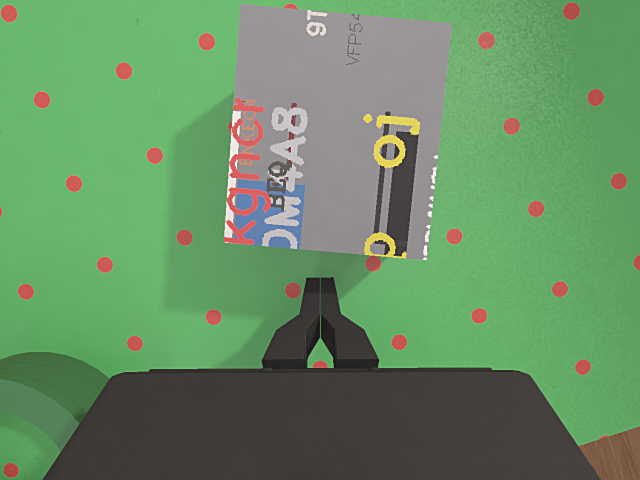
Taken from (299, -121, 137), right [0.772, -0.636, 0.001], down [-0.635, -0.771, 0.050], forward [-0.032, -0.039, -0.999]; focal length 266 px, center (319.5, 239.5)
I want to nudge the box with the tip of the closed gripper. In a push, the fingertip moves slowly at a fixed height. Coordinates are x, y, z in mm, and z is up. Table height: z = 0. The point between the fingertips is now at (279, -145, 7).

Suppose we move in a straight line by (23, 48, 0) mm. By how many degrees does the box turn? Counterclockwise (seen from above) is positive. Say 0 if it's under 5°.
-17

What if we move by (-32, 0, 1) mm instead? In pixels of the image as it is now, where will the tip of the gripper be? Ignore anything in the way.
(270, 331)

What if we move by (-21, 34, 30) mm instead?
(219, 276)

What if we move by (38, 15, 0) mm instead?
(360, 217)

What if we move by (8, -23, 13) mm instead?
(366, 323)
